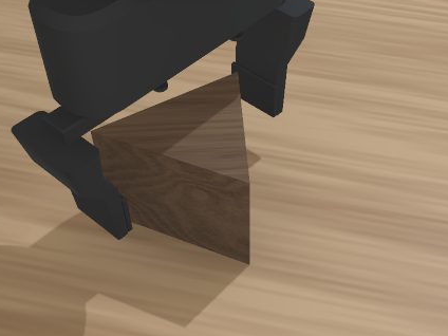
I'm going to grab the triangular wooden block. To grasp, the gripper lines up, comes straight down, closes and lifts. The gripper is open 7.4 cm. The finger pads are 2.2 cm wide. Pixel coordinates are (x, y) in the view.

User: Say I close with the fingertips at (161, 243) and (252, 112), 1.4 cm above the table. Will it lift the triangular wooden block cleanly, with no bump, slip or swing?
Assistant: Yes.
